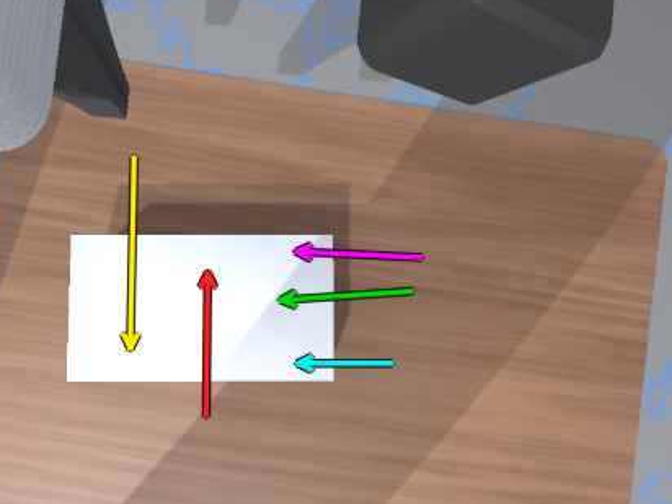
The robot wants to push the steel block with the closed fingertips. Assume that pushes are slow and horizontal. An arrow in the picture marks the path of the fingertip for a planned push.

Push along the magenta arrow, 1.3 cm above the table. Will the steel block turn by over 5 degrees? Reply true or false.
true
